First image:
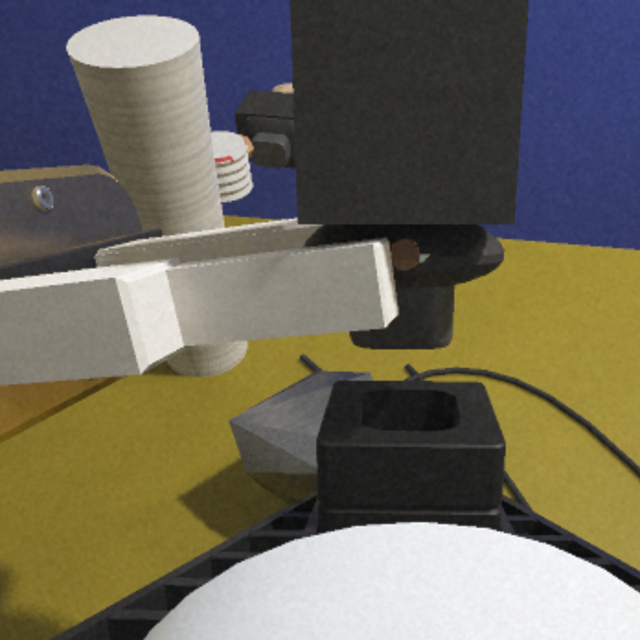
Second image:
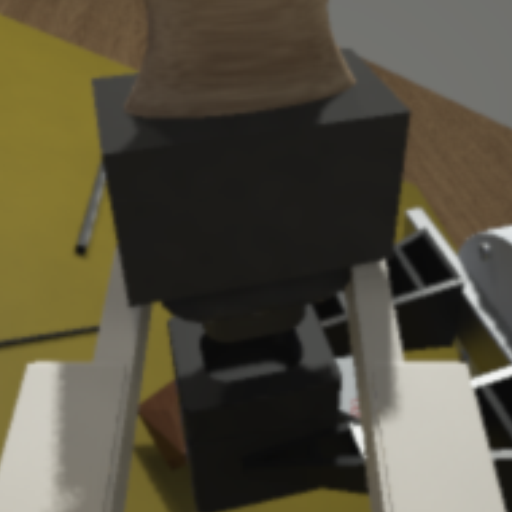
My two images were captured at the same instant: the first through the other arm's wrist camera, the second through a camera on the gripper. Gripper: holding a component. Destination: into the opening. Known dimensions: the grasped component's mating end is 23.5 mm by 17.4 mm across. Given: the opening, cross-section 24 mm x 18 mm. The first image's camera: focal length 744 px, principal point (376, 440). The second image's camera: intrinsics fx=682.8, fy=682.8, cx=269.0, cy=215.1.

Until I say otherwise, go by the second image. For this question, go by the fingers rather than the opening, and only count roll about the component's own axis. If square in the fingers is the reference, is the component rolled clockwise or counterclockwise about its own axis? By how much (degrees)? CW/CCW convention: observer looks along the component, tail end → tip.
counterclockwise, 13.8 degrees
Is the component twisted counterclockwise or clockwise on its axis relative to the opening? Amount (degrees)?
counterclockwise, 1.0 degrees
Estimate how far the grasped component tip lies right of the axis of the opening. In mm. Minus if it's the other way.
0
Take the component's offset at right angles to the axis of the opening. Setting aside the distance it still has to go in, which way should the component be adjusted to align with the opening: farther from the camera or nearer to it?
Farther
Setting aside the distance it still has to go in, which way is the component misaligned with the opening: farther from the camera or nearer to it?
Nearer
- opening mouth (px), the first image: (409, 408)
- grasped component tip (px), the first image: (400, 334)
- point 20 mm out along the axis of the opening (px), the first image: (411, 299)
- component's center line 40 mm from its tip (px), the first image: (403, 85)
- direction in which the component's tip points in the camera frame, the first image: [0.00, 0.94, 0.35]
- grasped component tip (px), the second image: (251, 310)
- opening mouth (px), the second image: (250, 346)
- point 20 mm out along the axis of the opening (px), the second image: (248, 284)
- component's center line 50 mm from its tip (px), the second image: (243, 111)
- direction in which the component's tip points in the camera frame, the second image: [0.01, 0.81, 0.59]
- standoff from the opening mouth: 14 mm
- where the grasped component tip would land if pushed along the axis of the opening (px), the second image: (252, 352)
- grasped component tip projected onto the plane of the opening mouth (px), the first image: (399, 408)
